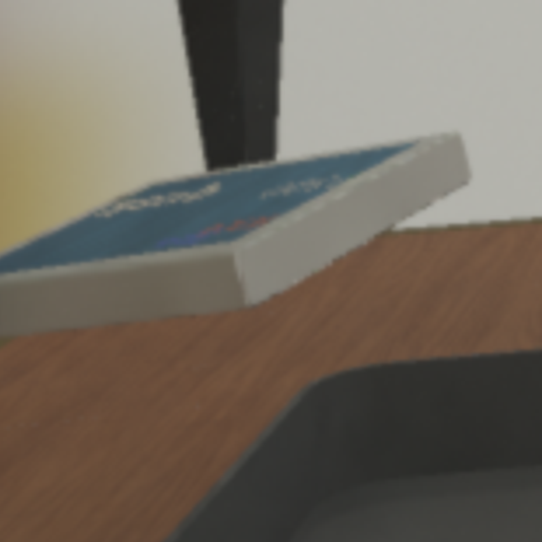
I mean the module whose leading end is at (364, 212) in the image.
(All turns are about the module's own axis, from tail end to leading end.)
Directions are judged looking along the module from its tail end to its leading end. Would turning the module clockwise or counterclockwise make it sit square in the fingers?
counterclockwise
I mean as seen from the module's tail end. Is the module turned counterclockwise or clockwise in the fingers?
clockwise
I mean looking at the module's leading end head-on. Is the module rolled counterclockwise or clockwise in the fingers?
counterclockwise
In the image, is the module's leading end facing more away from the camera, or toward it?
toward
